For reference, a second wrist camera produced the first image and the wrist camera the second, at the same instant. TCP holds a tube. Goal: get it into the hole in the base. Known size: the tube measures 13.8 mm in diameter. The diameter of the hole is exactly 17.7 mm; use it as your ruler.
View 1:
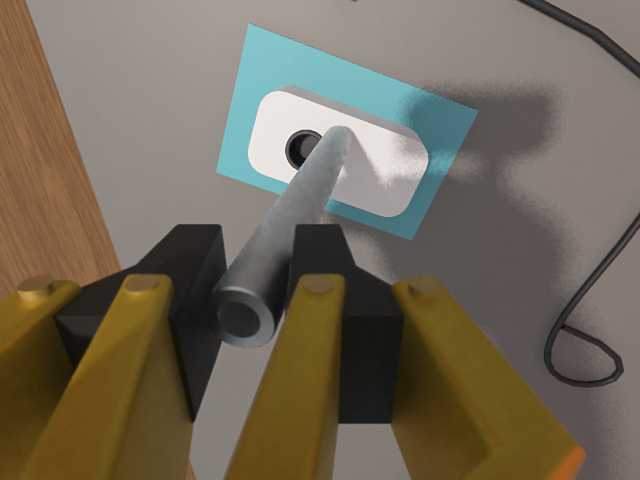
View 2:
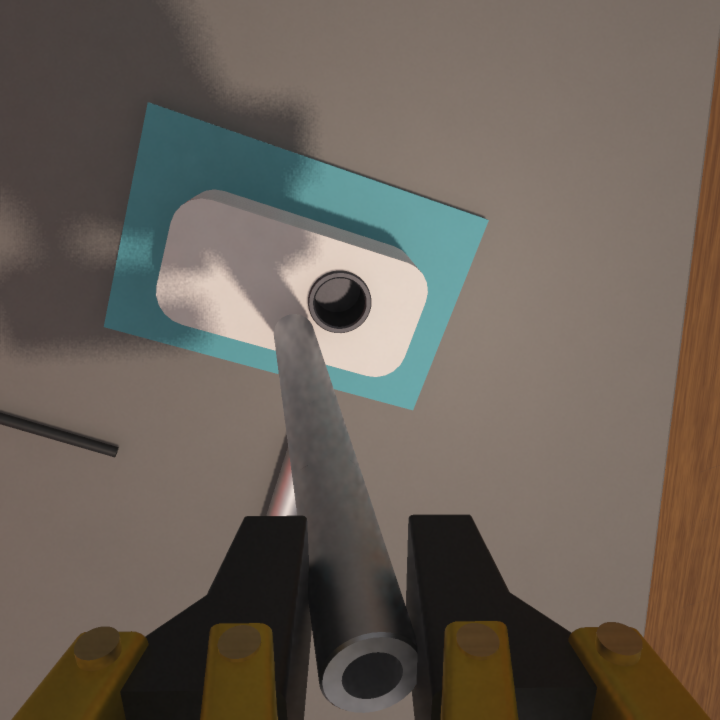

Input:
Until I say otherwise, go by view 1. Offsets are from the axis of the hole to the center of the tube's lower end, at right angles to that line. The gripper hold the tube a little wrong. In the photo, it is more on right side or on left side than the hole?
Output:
Right side
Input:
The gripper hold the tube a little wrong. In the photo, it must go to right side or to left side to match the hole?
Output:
Left side
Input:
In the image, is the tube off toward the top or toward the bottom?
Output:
Top
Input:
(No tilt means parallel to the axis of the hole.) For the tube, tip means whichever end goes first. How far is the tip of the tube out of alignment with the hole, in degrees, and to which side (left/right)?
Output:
5 degrees, right
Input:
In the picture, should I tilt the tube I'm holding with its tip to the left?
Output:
Yes
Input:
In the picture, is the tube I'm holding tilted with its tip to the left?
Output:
No
